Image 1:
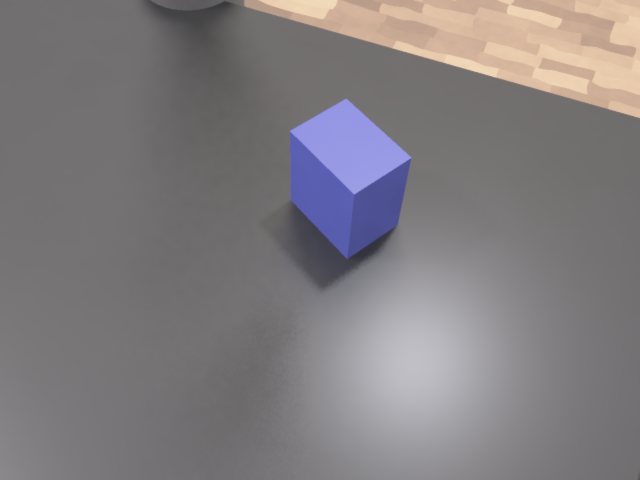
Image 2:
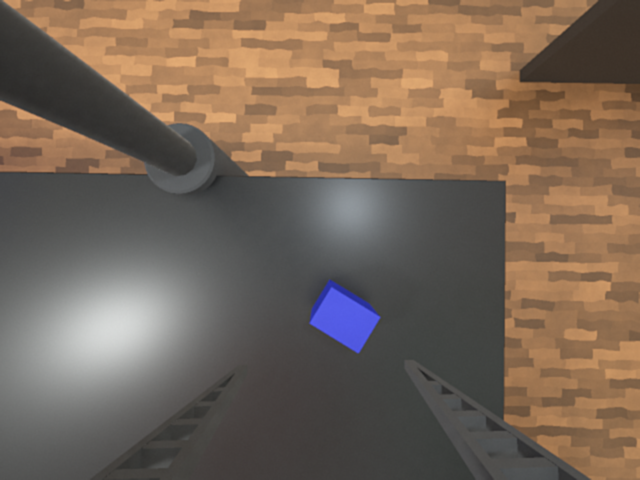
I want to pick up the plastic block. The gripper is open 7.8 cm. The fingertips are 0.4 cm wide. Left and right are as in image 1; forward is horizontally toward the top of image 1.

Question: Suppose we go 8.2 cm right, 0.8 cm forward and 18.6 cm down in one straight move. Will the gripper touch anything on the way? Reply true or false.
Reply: false
